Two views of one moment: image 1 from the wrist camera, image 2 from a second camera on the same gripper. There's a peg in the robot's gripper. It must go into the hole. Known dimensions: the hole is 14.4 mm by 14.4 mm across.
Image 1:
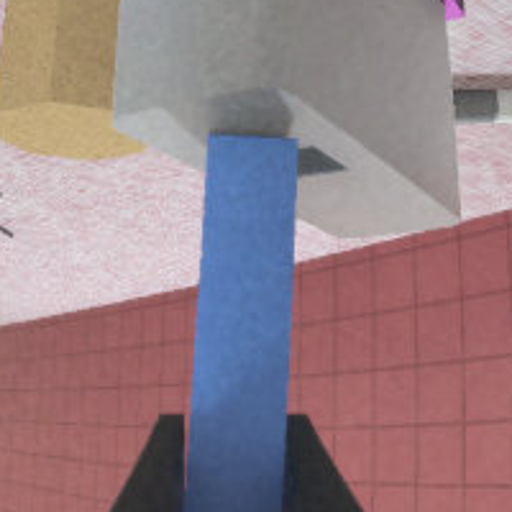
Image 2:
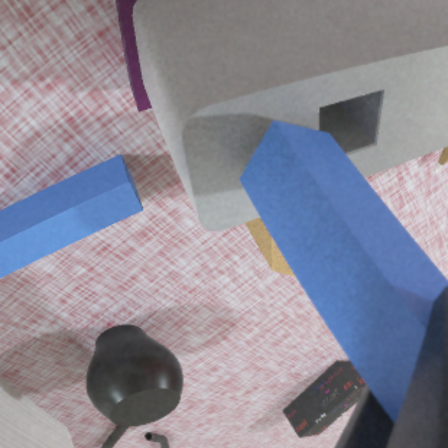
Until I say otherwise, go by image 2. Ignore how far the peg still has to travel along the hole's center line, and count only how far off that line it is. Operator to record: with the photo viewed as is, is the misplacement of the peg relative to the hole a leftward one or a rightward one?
Leftward
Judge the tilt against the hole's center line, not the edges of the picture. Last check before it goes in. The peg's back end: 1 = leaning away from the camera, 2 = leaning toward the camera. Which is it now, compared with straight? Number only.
1
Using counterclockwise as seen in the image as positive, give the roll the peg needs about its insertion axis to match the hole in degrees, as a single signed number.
32
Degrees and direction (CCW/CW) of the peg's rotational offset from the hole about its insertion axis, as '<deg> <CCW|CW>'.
32 CW
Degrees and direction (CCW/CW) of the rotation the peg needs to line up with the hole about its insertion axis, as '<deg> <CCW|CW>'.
32 CCW
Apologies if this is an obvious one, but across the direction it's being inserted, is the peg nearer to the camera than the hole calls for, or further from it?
nearer
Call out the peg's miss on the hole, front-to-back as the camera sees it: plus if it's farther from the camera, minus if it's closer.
-8 mm
